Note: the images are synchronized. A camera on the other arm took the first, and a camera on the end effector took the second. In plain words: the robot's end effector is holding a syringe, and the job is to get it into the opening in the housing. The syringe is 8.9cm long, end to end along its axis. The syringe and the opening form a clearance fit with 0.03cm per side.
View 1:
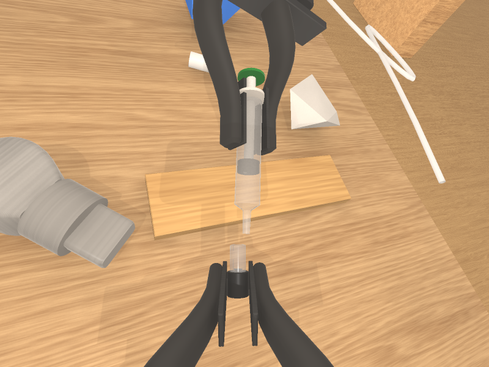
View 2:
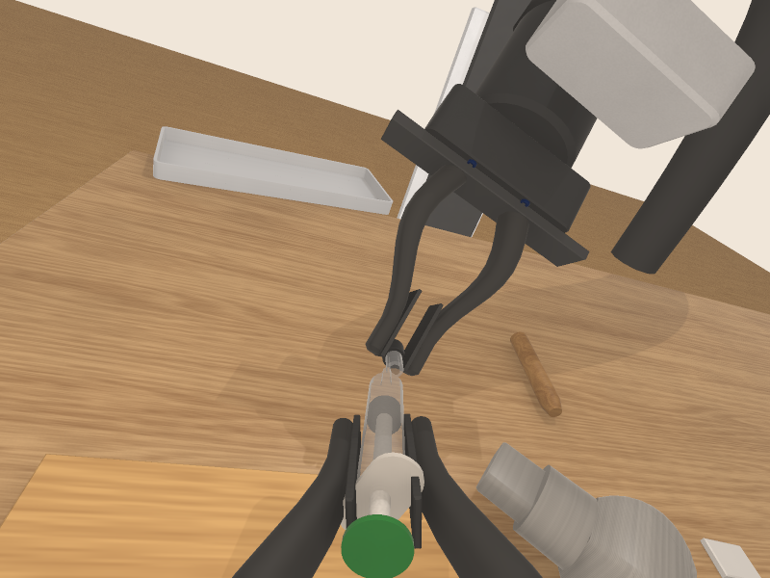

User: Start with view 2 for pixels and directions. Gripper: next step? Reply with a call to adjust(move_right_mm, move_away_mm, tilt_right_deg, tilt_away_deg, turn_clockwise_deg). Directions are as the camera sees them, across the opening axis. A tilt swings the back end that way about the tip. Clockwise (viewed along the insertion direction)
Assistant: adjust(3.5, 2.2, 2, 0, 0)
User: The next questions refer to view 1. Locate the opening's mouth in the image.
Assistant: (238, 244)
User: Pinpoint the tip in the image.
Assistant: (246, 233)
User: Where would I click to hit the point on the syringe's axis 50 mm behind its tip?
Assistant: (249, 140)
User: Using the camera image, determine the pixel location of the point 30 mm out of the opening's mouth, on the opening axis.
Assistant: (238, 185)
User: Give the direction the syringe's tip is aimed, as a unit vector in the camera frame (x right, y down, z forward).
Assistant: [-0.03, 0.98, -0.21]
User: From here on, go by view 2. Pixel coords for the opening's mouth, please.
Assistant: (394, 369)
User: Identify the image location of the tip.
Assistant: (386, 371)
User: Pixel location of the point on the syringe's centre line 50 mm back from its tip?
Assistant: (383, 442)
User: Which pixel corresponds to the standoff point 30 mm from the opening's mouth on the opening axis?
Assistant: (398, 405)
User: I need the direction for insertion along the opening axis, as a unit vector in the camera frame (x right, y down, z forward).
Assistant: [-0.02, -0.24, 0.97]
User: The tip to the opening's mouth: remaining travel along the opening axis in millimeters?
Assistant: 5.3 mm
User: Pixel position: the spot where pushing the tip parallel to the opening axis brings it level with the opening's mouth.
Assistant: (386, 365)
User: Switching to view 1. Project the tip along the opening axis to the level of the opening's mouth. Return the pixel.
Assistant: (246, 244)
